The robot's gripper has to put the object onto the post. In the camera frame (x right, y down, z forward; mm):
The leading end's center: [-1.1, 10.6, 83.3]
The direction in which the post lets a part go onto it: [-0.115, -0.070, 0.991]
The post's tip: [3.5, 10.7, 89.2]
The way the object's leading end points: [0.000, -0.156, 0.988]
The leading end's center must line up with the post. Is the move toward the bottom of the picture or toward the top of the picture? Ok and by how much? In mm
Down, 1 mm
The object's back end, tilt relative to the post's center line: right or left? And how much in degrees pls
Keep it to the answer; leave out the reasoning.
Left, 6.6 degrees
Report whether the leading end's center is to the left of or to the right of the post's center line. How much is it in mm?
Left, 5 mm
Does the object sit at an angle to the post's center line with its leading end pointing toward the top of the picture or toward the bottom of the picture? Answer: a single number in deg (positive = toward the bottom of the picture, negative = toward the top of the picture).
-4.9
